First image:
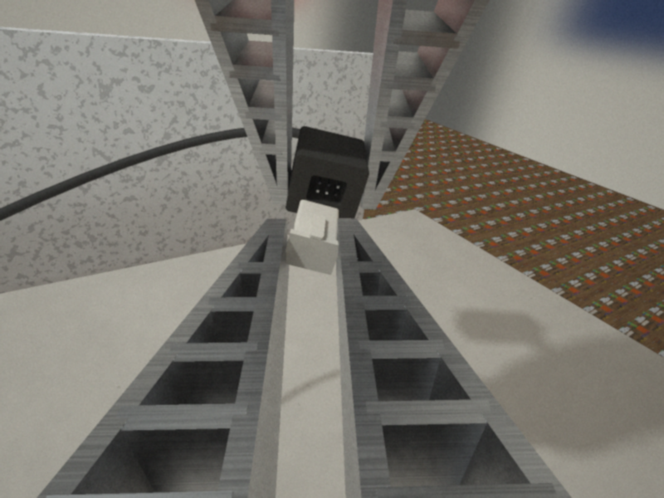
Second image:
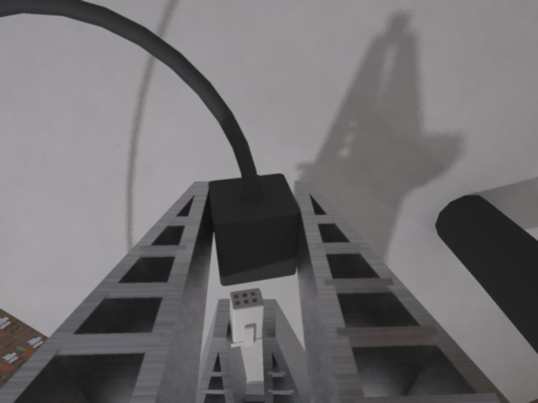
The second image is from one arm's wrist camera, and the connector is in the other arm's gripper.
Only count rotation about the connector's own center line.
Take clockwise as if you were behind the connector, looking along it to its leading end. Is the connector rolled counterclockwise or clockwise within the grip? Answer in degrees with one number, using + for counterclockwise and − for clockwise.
-15

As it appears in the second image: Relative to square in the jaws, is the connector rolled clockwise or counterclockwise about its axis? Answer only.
Counterclockwise

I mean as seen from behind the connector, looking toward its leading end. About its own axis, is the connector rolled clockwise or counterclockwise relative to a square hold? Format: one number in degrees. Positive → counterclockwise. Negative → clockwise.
-15
